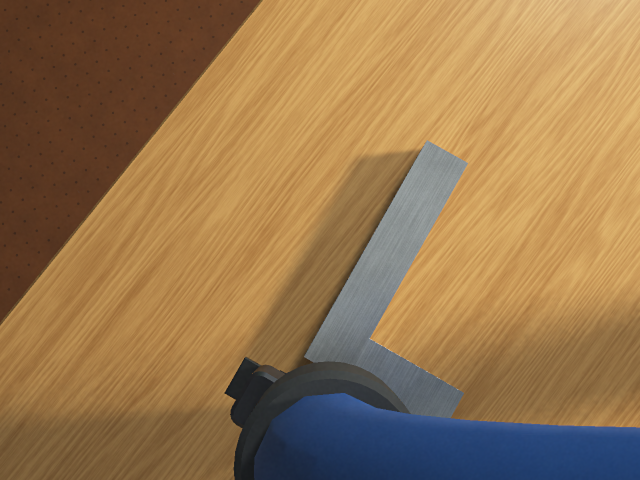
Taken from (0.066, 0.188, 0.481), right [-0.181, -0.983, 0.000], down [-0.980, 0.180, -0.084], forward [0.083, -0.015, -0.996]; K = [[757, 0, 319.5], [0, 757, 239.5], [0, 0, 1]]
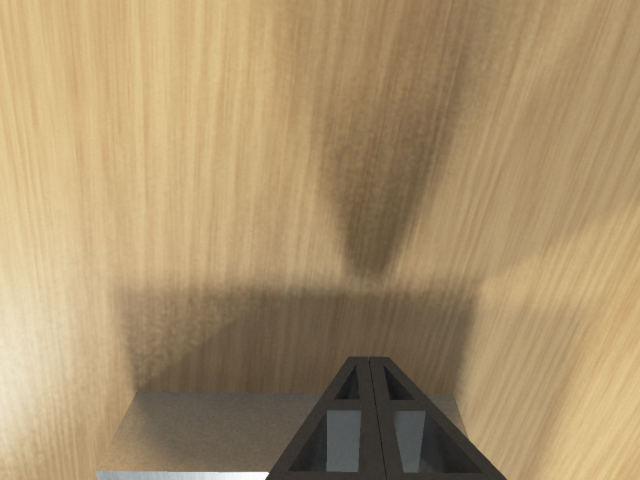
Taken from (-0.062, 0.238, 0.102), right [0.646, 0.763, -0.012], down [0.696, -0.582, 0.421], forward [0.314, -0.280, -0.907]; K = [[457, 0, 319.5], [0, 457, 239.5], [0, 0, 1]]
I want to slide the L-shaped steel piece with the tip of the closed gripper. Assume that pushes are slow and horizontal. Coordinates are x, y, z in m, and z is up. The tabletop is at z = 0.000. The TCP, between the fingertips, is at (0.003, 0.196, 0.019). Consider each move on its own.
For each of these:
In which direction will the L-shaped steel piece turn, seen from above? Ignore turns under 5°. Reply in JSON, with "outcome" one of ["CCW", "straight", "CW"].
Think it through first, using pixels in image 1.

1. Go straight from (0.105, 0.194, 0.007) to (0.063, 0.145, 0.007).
Center of mass: (390, 297)
Path: (300, 244) to (390, 295)
Looking along the push, its line passes 0.001 m left of the center of mass.
That leaves almost no lever to turn it.
Answer: {"outcome": "straight"}

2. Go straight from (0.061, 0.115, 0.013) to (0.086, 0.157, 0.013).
Center of mass: (390, 297)
Path: (438, 289) to (364, 261)
Looking along the push, its line passes 0.015 m right of the center of mass.
Pushing on the right turns it counterclockwise.
Answer: {"outcome": "CCW"}

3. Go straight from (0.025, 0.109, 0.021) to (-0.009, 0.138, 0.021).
Center of mass: (390, 297)
Path: (462, 346) to (426, 411)
Looking along the push, its line passes 0.051 m left of the center of mass.
Pushing on the left turns it clockwise.
Answer: {"outcome": "CW"}

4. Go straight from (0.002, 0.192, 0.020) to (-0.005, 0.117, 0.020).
Center of mass: (390, 297)
Path: (333, 409) to (458, 399)
Looking along the push, its line passes 0.064 m right of the center of mass.
Pushing on the right turns it counterclockwise.
Answer: {"outcome": "CCW"}

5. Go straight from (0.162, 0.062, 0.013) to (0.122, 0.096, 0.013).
Center of mass: (390, 297)
Path: (489, 116) to (450, 187)
Looking along the push, its line passes 0.001 m right of the center of mass.
That leaves almost no lever to turn it.
Answer: {"outcome": "straight"}

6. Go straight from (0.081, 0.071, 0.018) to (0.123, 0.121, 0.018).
Center of mass: (390, 297)
Path: (504, 244) to (411, 192)
Looking along the push, its line passes 0.062 m right of the center of mass.
Pushing on the right turns it counterclockwise.
Answer: {"outcome": "CCW"}

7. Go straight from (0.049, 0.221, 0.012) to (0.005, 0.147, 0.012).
Center of mass: (390, 297)
Path: (273, 340) to (405, 389)
Looking along the push, its line passes 0.050 m right of the center of mass.
Pushing on the right turns it counterclockwise.
Answer: {"outcome": "CCW"}
